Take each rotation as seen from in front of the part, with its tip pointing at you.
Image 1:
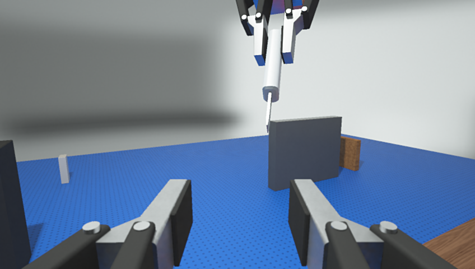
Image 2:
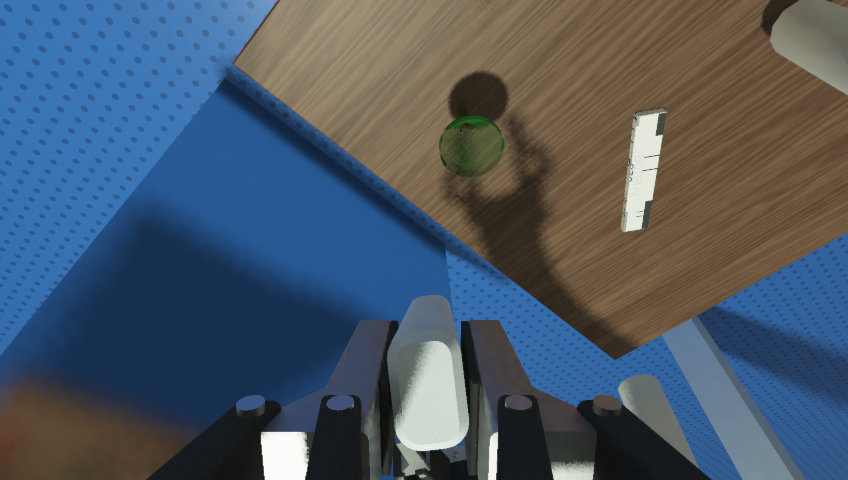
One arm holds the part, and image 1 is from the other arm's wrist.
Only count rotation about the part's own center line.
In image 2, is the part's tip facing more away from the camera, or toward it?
away
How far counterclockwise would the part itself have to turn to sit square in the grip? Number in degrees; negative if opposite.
+6.8
